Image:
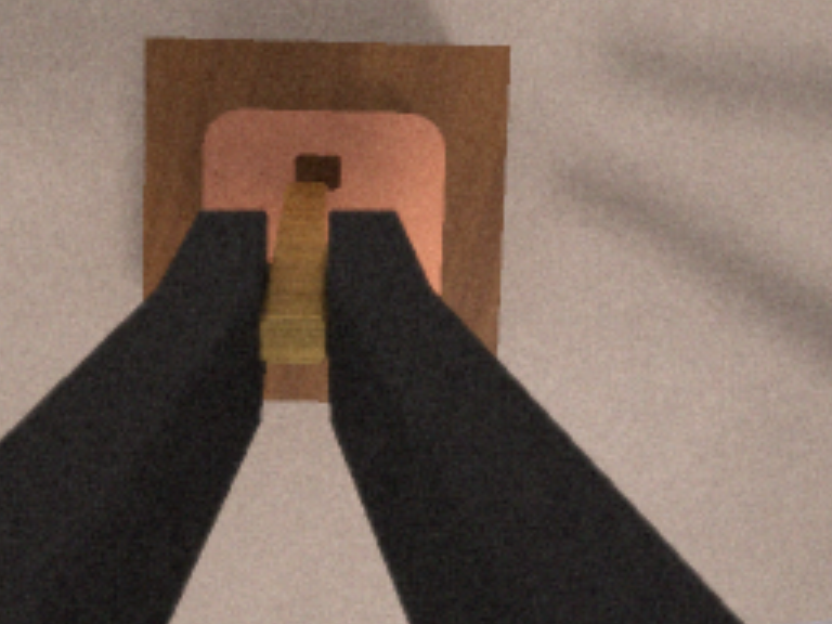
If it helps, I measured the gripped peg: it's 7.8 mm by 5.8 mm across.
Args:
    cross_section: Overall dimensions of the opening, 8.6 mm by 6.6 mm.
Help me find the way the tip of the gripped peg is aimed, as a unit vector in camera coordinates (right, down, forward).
[0.01, -0.26, 0.97]

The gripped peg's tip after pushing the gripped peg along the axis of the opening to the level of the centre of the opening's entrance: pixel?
x=306, y=196

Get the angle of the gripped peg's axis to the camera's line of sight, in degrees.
13°

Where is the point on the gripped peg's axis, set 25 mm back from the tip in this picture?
x=303, y=230

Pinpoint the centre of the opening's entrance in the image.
x=317, y=172

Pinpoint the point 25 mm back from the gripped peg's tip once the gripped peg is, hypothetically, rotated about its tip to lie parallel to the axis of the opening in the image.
x=302, y=204

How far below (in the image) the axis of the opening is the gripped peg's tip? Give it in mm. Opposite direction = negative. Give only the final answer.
4.6

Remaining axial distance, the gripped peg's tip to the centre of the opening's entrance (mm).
Unclear when looking along the axis: probably 0 to 8 mm. A look from the side would help.

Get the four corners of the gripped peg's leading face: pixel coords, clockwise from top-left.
x=285, y=182, x=327, y=182, x=327, y=212, x=286, y=212

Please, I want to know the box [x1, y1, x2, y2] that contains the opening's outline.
[294, 154, 340, 190]

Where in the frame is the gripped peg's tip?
x=306, y=197

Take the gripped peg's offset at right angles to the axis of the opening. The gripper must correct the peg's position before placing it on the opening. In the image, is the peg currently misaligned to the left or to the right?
To the left

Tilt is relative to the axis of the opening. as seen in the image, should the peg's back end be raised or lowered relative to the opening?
it should be raised.
